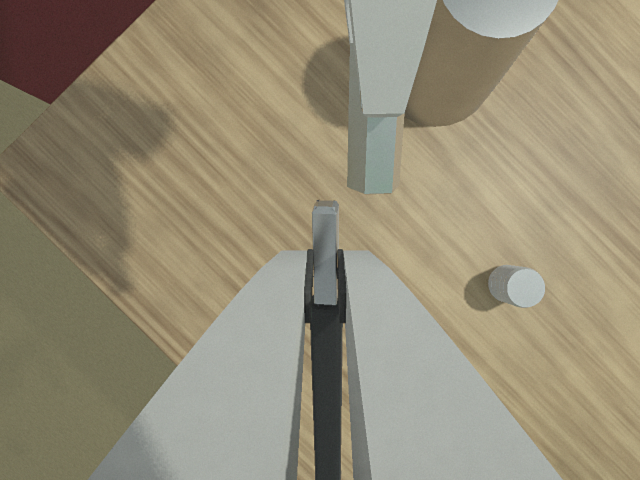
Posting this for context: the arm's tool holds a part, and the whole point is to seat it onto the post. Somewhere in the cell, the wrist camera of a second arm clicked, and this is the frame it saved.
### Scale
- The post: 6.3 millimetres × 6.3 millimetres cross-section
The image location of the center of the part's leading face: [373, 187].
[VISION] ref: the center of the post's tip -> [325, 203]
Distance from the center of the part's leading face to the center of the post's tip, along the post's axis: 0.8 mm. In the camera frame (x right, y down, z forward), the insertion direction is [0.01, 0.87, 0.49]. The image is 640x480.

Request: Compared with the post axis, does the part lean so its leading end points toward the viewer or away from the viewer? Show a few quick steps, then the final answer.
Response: If it were straight, the part would be seen about 67° from end-on
It's seen about 73° from end-on
Its back end leans 73 - 67 = 6° away from the viewer, so its leading end points toward the viewer
Final answer: toward
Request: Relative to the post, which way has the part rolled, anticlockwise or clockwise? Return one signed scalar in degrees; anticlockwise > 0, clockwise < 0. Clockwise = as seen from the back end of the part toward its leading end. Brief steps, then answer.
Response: Across its leading end, its midline runs from [348, 188] to [397, 186]
Matched to the post, that would run from [348, 186] to [398, 188]
So it's rolled about 13° anticlockwise
Final answer: 13
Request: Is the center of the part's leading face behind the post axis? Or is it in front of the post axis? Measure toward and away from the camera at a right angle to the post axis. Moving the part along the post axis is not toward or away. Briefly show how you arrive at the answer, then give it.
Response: Leading end at [373, 187], post at [325, 203]
Gap along the axis ≈ 0.8 mm
Pushed straight on, it lands at [373, 189]
Its miss has a component of 14.2 px away from the viewer
Scale that way ≈ 1.56 px/mm
Offset = 14.2 / 1.56 = 9.1 mm
Final answer: behind
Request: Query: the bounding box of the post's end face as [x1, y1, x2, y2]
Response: [313, 198, 336, 208]
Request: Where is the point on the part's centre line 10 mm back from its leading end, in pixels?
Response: [375, 150]
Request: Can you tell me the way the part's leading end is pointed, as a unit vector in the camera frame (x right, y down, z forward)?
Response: [0.00, 0.91, 0.41]
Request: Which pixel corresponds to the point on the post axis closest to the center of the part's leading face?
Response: [325, 200]
